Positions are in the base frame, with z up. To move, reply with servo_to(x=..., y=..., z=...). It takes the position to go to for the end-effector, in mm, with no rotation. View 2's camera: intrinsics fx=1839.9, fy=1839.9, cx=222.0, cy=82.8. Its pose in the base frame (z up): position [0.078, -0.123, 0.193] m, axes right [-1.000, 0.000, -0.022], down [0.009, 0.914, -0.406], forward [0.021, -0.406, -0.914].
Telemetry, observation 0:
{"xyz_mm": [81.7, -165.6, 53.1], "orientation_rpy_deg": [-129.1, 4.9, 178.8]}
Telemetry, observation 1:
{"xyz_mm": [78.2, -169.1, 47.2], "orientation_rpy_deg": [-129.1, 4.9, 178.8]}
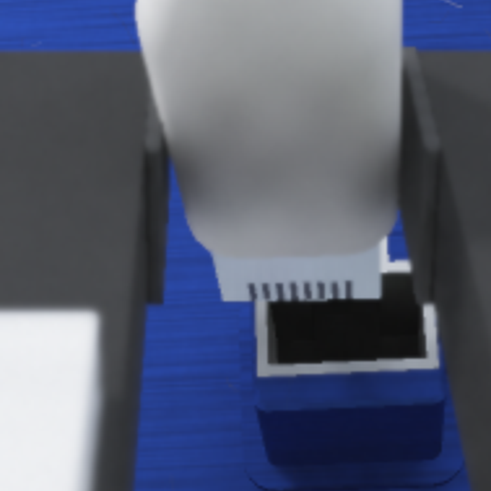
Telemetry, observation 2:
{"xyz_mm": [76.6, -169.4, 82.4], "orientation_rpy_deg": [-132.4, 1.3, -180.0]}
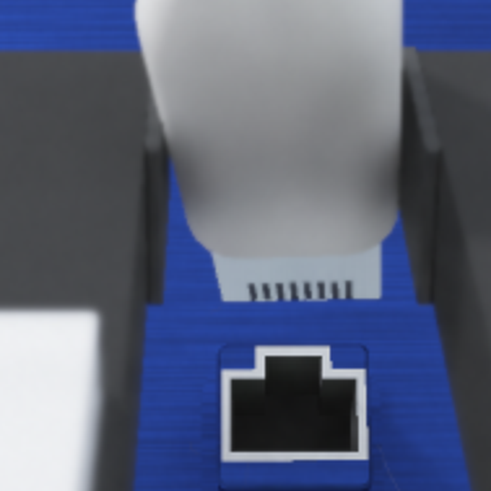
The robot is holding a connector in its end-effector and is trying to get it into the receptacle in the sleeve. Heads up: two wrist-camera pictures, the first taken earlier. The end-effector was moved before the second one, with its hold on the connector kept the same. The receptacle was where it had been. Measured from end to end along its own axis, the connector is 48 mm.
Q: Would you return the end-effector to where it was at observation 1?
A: servo_to(x=78.2, y=-169.1, z=47.2)
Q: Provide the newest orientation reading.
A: [-132.4, 1.3, -180.0]
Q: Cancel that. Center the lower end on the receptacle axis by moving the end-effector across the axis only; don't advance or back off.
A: servo_to(x=76.6, y=-168.1, z=82.4)
